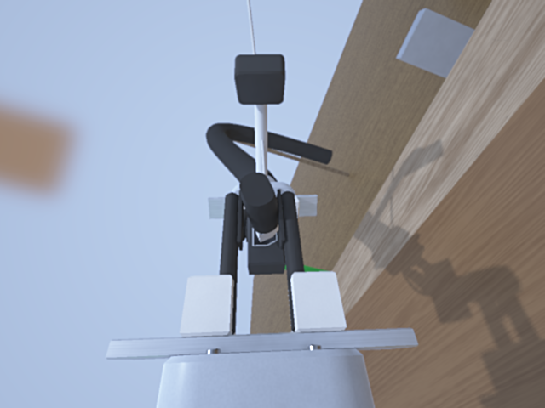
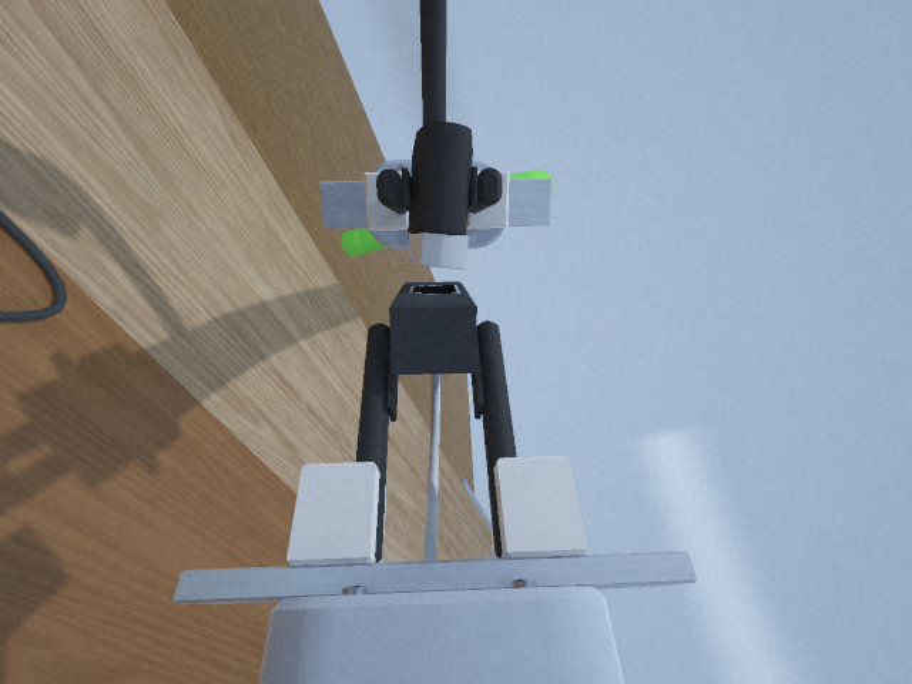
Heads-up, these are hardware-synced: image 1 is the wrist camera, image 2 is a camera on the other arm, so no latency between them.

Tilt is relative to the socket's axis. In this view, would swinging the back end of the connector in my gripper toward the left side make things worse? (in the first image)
Yes

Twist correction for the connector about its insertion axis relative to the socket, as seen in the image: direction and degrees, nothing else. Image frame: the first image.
clockwise 20°

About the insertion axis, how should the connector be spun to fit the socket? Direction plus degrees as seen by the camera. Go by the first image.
CW 20°

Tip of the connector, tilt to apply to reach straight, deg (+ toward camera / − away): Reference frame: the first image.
3°

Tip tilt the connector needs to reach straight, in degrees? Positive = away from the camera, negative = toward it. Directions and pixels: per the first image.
-3°
